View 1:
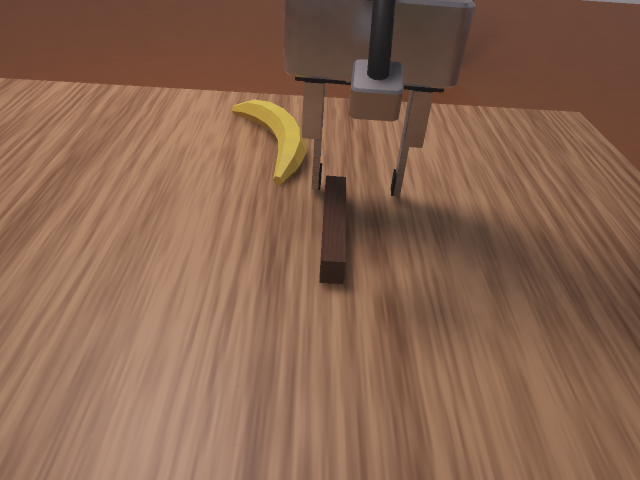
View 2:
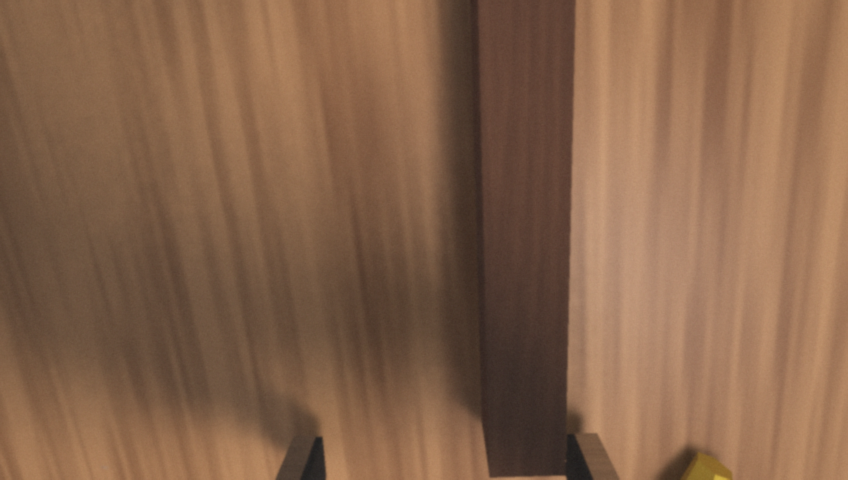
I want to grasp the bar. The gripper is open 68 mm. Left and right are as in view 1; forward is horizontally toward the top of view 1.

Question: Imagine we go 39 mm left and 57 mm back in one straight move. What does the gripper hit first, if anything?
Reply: Nothing
